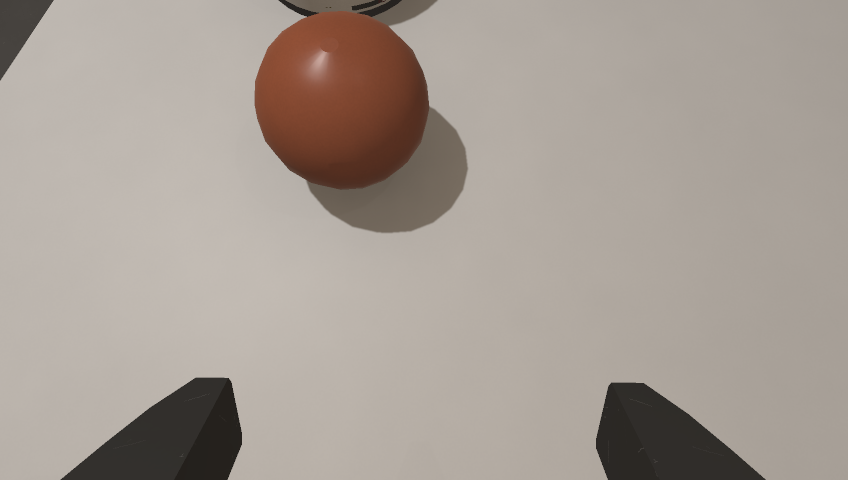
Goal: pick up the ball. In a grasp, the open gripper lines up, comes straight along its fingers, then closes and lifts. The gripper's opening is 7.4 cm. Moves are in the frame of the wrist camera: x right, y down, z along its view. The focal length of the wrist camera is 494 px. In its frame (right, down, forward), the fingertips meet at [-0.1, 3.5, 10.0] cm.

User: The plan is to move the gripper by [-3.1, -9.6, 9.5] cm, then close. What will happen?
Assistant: It's held firmly, and lifts cleanly.
